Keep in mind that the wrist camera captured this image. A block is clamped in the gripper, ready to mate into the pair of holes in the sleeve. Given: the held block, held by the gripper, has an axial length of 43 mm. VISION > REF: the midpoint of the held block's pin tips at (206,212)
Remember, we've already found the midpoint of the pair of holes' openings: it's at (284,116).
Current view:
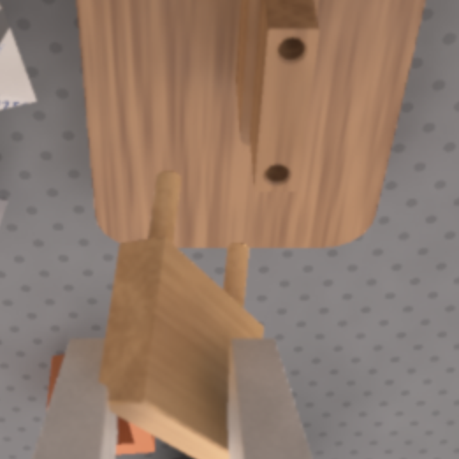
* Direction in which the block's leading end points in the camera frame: [0.12, -0.92, 0.38]
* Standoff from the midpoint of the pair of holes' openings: 11.8 mm
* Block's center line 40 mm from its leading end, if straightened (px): (212,392)
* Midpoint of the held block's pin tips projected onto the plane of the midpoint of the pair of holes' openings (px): (204,169)
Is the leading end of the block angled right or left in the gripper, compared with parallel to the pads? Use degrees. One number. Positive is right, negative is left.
+7
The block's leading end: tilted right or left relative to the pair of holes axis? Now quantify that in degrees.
Right, 9 degrees
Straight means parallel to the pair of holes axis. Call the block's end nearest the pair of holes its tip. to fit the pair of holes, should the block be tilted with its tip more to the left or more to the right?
left
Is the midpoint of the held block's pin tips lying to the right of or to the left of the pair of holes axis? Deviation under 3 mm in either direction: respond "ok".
Left
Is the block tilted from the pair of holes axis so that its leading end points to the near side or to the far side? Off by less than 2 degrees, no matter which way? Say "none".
Near side
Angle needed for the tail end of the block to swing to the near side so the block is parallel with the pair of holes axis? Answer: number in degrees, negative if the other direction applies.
+17
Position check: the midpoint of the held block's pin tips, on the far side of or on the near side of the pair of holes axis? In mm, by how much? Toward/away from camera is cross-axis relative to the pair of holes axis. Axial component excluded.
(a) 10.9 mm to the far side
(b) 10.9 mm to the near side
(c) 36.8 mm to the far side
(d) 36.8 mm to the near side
a
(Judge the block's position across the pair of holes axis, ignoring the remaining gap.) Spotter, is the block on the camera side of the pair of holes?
No
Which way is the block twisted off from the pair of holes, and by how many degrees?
Counterclockwise, 28°
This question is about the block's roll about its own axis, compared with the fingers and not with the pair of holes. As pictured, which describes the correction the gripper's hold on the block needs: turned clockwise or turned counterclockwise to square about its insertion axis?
It needs to be turned clockwise.
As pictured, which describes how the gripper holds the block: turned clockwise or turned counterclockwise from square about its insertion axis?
It's held turned counterclockwise from square.
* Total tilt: 19 degrees
